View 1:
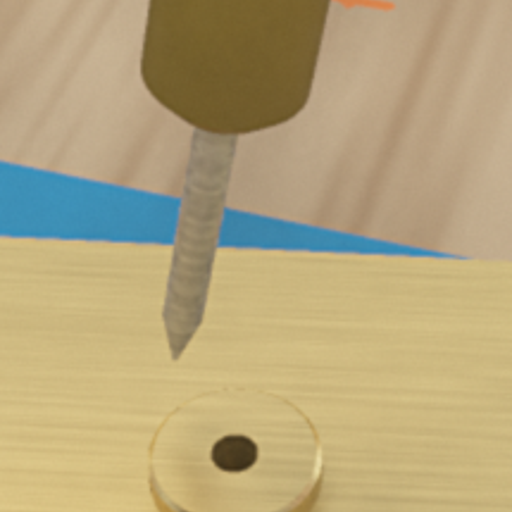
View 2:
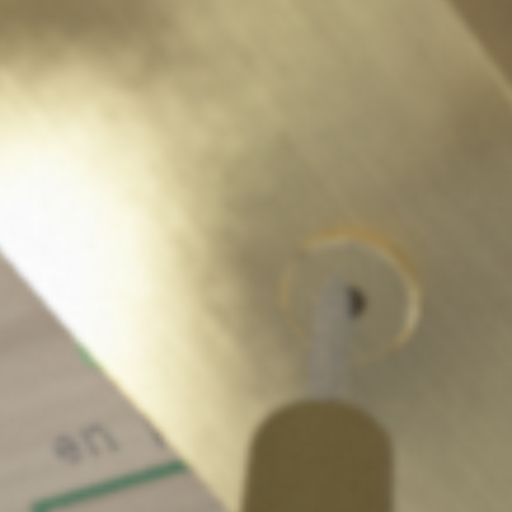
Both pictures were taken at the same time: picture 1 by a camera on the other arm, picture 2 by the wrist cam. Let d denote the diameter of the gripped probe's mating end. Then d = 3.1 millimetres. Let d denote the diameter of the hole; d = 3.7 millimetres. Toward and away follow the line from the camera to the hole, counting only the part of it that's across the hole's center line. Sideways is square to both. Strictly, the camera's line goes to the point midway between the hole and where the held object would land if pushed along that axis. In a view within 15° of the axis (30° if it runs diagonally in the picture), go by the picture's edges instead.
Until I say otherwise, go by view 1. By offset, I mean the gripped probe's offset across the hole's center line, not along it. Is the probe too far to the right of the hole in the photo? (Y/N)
N
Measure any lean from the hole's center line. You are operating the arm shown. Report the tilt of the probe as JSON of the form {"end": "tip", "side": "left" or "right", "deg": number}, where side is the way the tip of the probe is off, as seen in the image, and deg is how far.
{"end": "tip", "side": "left", "deg": 11}
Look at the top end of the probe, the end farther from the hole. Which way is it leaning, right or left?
Right
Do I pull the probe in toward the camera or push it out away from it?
Pull it in toward the camera, 4.9 mm.
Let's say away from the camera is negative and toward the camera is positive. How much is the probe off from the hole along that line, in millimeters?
-4.9 mm
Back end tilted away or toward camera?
away
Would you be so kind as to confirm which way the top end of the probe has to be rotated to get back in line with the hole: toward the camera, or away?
Toward
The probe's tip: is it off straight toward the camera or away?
Toward, by 4°.
